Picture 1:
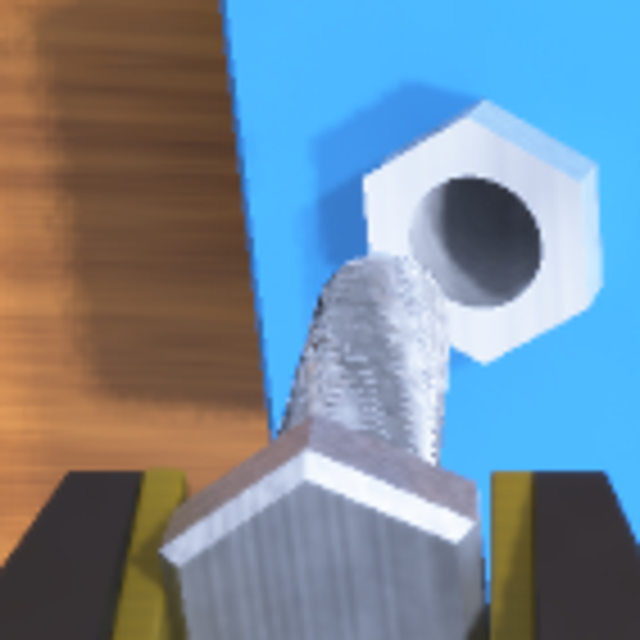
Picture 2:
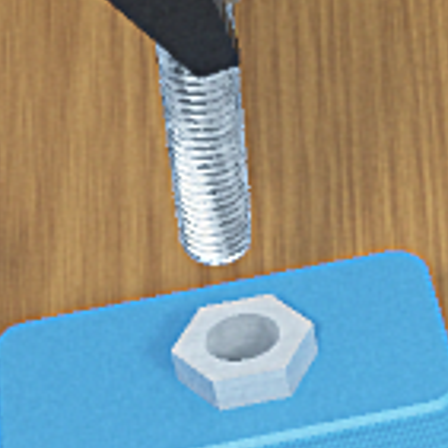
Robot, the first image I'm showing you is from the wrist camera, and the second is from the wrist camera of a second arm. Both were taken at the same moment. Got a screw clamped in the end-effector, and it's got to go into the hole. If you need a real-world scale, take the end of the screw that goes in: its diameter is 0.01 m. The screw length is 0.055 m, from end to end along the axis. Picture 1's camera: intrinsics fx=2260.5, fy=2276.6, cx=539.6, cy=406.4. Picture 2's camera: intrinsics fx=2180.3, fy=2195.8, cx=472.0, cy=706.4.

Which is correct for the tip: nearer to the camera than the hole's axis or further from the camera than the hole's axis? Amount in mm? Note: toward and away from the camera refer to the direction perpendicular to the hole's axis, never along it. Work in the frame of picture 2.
2.8 mm further

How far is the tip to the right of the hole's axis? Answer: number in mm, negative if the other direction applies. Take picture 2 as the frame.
-0.5

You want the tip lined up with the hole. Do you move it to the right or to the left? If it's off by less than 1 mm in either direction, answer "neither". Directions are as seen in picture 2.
neither

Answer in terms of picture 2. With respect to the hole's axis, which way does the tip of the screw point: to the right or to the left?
left

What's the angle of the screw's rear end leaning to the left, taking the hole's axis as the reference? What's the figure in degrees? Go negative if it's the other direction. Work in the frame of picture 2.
-4

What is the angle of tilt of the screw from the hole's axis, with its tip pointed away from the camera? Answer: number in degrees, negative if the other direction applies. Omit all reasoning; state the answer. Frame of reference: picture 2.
16

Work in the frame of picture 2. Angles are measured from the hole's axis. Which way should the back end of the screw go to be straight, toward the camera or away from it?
Away from the camera, by 16°.
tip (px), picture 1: [382, 318]
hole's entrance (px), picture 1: [475, 243]
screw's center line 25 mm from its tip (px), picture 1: [362, 432]
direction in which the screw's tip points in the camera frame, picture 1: [-0.01, -0.32, 0.95]
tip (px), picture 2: [216, 238]
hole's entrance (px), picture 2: [241, 337]
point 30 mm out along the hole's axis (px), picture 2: [201, 149]
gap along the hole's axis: 14.7 mm
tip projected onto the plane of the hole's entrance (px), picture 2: [235, 326]
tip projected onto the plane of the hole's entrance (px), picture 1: [441, 249]

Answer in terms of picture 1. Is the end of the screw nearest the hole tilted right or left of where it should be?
left

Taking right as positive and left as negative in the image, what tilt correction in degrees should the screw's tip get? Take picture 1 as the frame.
15°
